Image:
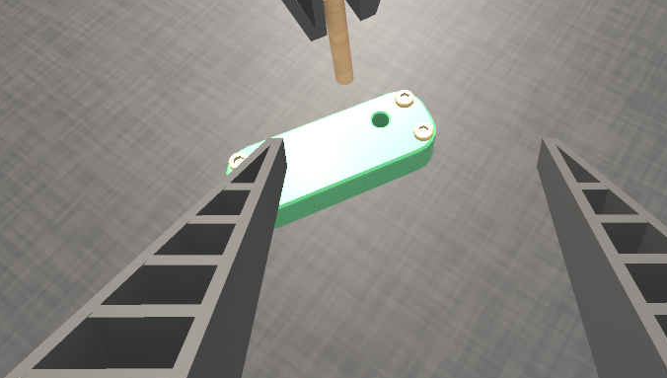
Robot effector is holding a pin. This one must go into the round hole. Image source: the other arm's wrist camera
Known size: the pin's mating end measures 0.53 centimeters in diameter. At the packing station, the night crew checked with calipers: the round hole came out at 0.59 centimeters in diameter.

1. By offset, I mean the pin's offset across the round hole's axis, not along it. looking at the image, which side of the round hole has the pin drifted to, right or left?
left
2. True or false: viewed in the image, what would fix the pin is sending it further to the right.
True
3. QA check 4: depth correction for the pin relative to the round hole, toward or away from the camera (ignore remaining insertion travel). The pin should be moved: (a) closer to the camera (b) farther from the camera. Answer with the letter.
a
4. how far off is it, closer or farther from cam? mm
farther, 1.3 mm
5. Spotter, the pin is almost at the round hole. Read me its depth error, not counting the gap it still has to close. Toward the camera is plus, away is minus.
-1.3 mm
